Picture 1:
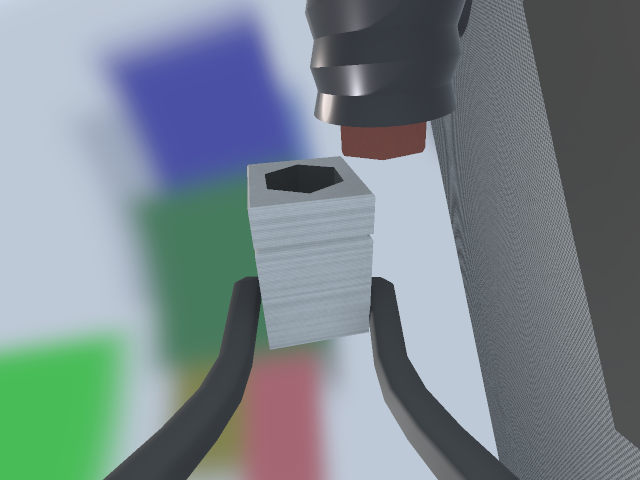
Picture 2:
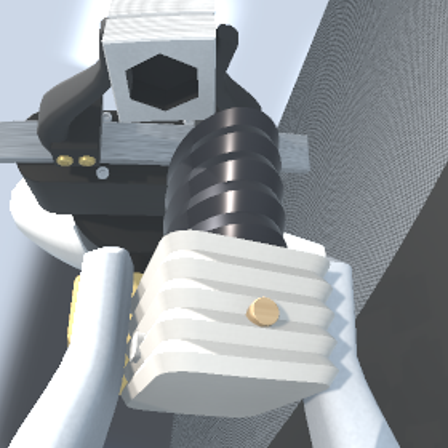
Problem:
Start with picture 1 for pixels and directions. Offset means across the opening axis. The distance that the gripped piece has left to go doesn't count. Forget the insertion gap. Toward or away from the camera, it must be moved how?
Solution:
Away from the camera
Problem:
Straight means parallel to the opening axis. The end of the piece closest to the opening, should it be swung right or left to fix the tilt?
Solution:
It should be swung left.
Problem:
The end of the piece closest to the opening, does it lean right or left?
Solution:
It leans right.
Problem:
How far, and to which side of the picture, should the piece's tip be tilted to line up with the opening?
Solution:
3° to the left
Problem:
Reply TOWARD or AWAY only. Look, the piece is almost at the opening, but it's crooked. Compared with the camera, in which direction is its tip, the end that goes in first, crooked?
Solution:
TOWARD
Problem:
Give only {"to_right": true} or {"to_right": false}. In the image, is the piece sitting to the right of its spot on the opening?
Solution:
{"to_right": true}
